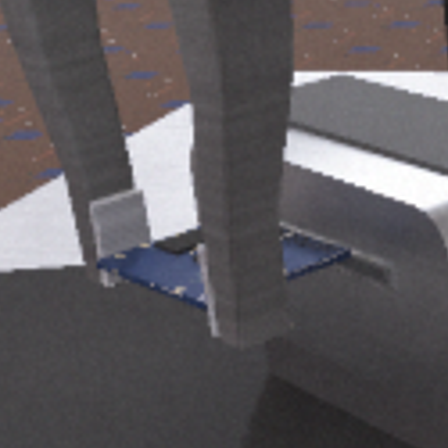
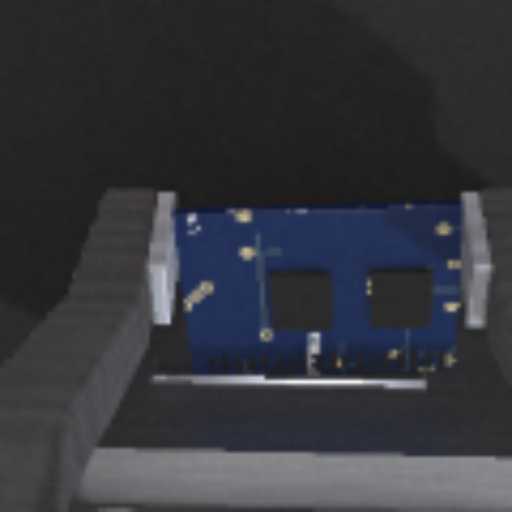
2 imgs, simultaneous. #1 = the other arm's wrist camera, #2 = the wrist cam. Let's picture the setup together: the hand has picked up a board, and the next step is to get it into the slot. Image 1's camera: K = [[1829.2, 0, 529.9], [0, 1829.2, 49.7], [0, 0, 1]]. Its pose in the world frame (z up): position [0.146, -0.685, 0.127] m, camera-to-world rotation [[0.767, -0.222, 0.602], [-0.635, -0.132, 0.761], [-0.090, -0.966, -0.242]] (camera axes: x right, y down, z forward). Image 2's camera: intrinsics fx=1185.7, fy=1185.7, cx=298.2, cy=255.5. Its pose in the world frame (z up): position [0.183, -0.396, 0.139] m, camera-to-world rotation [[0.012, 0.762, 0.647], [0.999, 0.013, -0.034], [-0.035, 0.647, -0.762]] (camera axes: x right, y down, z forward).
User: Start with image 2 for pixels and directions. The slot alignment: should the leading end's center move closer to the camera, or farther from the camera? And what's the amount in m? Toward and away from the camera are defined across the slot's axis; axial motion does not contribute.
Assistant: 0.0038 m farther

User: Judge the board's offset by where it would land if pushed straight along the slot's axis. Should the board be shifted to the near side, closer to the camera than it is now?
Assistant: No

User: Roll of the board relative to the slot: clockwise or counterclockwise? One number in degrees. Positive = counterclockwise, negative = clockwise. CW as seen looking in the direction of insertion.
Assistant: 1.5

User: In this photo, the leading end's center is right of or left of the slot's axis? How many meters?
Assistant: 0.0052 m right

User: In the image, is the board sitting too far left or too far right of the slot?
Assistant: Right

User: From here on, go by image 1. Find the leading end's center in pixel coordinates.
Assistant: (291,234)

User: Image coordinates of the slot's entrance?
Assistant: (325,253)

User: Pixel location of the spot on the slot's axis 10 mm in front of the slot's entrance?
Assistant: (280,269)

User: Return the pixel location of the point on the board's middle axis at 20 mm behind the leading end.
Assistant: (200,266)

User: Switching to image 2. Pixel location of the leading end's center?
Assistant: (323,369)

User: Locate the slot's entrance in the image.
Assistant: (289,368)

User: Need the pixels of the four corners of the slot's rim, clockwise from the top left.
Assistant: (161,360), (418,365), (418,377), (159,372)

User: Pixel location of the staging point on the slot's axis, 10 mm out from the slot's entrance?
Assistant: (288,321)

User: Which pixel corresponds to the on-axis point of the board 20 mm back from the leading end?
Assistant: (319,268)

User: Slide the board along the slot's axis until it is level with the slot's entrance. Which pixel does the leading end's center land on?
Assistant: (323,386)

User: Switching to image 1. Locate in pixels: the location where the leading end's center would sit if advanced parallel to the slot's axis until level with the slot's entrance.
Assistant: (308,229)

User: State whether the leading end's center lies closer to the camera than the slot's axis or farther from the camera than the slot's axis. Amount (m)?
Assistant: 0.0036 m farther

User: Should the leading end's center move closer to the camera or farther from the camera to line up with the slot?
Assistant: Closer
